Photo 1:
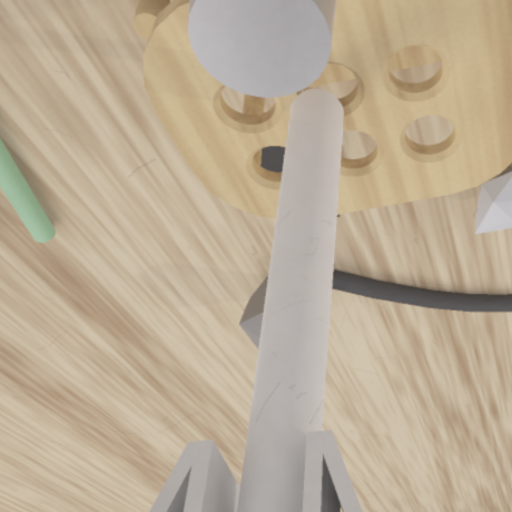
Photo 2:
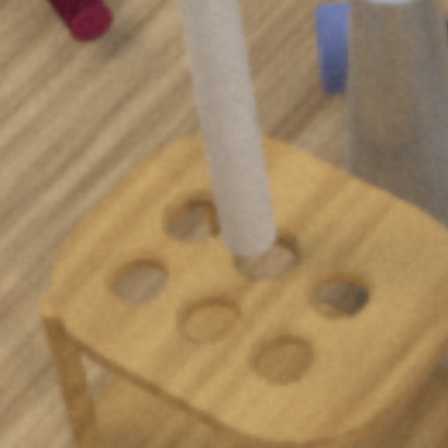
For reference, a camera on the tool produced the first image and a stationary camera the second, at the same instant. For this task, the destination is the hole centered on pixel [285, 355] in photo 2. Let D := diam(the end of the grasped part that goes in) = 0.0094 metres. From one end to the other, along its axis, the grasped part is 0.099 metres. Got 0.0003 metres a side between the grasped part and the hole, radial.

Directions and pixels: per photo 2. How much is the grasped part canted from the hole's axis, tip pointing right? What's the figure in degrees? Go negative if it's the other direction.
+1
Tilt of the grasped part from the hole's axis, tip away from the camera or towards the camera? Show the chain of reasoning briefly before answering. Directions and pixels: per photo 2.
If it were straight, the grasped part would be seen about 40° from end-on
It's seen about 43° from end-on
Its tail end leans 43 - 40 = 3° away from the camera, so its tip points towards the camera
Final answer: towards
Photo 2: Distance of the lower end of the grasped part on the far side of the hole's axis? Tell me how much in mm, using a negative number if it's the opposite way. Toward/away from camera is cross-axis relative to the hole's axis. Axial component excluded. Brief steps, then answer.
Photo 2: tip at (250, 239), hole at (285, 355)
Photo 1: tip at (317, 108), hole at (430, 139)
Let g be the gap along the axis, d the offset away from photo 2's camera, and s the offset to the right in photo 2
s ≈ -2.7 mm
In photo 2 it looks 20.5 mm out along the axis: 0.6 g + 0.8 d = 20.5
In photo 1 it looks -7.7 mm out along the axis: 0.68 g - 0.48 d - 0.56 s = -7.7
Solving: g = 3.0 mm, d = 23.4 mm
Final answer: +23.4
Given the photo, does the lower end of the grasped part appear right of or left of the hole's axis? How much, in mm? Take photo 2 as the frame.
2.7 mm left
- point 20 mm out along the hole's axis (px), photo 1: (439, 216)
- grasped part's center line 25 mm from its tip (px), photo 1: (307, 211)
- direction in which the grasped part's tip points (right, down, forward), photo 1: [-0.01, -0.83, 0.56]
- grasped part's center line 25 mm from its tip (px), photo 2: (232, 137)
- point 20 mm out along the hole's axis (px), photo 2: (273, 280)
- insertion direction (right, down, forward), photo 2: [0.02, 0.71, 0.71]
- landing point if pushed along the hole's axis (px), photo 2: (252, 250)
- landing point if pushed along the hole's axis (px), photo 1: (318, 97)
